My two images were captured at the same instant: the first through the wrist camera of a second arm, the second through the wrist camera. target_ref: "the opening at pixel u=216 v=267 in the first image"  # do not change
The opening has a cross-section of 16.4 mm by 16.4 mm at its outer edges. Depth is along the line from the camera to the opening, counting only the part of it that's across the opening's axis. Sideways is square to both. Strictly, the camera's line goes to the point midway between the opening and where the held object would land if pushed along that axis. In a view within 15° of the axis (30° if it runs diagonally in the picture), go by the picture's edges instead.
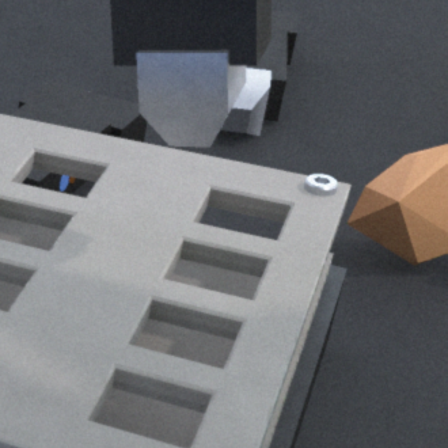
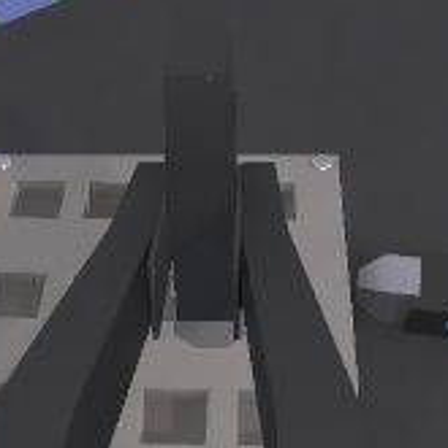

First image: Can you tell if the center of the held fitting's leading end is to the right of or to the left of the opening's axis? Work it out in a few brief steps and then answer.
Tip at (194, 138), opening at (216, 267)
Gap along the axis ≈ 20.6 mm
Pushed straight in, it lands at (177, 231)
Its miss has a component of 45.4 px to the left
Scale that way ≈ 5.35 px/mm
Offset = 45.4 / 5.35 = 8.5 mm
So: left

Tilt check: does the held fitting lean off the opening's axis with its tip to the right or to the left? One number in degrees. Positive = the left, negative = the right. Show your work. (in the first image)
Tip at (194, 138)
20 mm back along its center line: (191, 39)
If it were straight, that would be at (212, 40)
The difference has a component of 20.7 px to the left
At about 5.66 px/mm, that's 20.7 / 5.66 = 3.7 mm
Its top leans asin(3.7 / 20) = 11° that way, so its tip points to the right
So: -11

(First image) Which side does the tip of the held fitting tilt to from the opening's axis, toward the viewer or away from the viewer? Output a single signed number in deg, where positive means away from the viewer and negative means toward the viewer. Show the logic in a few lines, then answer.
If it were straight, the held fitting would be seen about 65° from end-on
It's seen about 67° from end-on
Its top leans 67 - 65 = 2° away from the viewer, so its tip points toward the viewer
So: -2

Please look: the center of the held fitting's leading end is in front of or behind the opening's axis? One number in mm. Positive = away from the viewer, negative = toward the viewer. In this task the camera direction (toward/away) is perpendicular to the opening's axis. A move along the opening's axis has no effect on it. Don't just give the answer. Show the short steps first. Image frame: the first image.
The first image: tip at (194, 138), opening at (216, 267)
The second image: tip at (212, 337), opening at (174, 415)
Let g be the gap along the axis, d the offset away from the first image's camera, and s the offset to the right in the first image
s ≈ -8.5 mm
In the first image it looks 23.5 mm out along the axis: 0.87 g + 0.5 d + 0.01 s = 23.5
In the second image it looks 11.9 mm across the axis (right is positive): 1.0 d - 0.05 s = 11.9
Solving: g = 20.5 mm, d = 11.5 mm
So: 11.5

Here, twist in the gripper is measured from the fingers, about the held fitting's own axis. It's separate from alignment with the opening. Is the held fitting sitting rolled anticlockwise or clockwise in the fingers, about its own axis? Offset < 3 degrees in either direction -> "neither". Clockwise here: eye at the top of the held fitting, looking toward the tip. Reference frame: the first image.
neither
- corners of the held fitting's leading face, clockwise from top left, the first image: (179, 130), (218, 131), (210, 147), (169, 146)
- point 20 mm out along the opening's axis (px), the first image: (235, 174)
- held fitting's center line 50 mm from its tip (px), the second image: (204, 163)
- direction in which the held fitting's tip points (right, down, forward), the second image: [0.00, 0.85, 0.52]
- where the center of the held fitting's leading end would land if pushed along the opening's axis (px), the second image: (215, 383)

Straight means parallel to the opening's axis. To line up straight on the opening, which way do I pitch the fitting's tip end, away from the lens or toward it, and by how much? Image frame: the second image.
Away from the lens, 11°

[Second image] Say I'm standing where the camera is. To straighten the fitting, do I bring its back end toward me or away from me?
Toward
